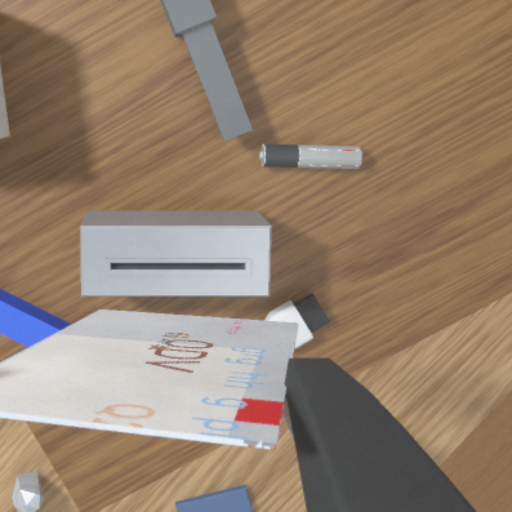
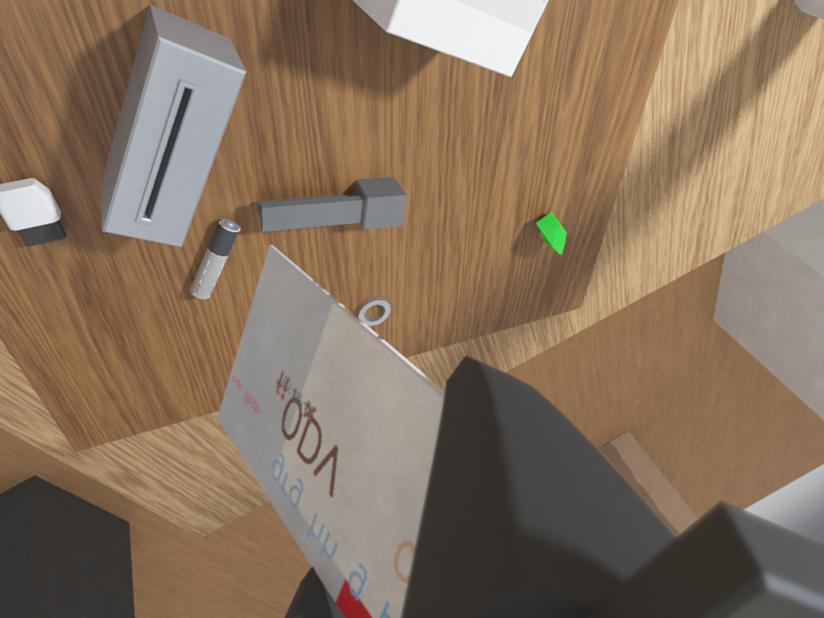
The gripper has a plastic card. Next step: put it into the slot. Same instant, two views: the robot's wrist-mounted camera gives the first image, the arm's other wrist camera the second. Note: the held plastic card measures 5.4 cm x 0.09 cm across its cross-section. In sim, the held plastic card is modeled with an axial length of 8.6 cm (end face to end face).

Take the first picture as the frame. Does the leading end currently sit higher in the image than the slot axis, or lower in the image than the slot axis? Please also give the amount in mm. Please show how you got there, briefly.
Leading end at [195, 317], slot at [178, 266]
Gap along the axis ≈ 96.5 mm
Pushed straight in, it lands at [177, 239]
Its miss has a component of 26.7 px toward the top of the picture
Scale that way ≈ 2.37 px/mm
Offset = 26.7 / 2.37 = 11.3 mm
So: 11.3 mm higher
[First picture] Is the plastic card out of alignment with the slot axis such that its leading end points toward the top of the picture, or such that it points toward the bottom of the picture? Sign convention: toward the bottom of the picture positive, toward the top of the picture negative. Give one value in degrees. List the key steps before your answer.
Leading end at [195, 317]
50 mm back along its center line: [149, 363]
If it were straight, that would be at [215, 402]
The difference has a component of 34.1 px toward the top of the picture
At about 4.9 px/mm, that's 34.1 / 4.9 = 7.0 mm
Its rear end leans asin(7.0 / 50) = 8° that way, so its leading end points toward the bottom of the picture
So: +8
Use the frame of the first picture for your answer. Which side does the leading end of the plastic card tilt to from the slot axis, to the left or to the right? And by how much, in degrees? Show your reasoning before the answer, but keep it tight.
Leading end at [195, 317]
50 mm back along its center line: [149, 363]
If it were straight, that would be at [215, 402]
The difference has a component of 65.9 px to the left
At about 5.1 px/mm, that's 65.9 / 5.1 = 12.9 mm
Its rear end leans asin(12.9 / 50) = 15° that way, so its leading end points to the right
So: 15° right
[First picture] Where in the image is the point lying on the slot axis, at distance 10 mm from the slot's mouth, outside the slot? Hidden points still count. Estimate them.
[179, 273]
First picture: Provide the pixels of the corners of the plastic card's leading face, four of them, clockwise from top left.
[105, 309], [293, 322], [293, 325], [105, 312]
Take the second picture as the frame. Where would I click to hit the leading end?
[243, 335]
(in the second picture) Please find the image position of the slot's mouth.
[166, 158]
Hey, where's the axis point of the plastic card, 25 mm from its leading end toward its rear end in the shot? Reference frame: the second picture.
[283, 383]
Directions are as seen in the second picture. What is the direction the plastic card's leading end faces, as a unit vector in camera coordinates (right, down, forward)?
[-0.59, -0.44, 0.67]
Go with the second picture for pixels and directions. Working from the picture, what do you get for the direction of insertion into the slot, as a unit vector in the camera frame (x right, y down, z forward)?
[-0.38, -0.64, 0.66]
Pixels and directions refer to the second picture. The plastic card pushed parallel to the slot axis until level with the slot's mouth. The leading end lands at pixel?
[197, 166]
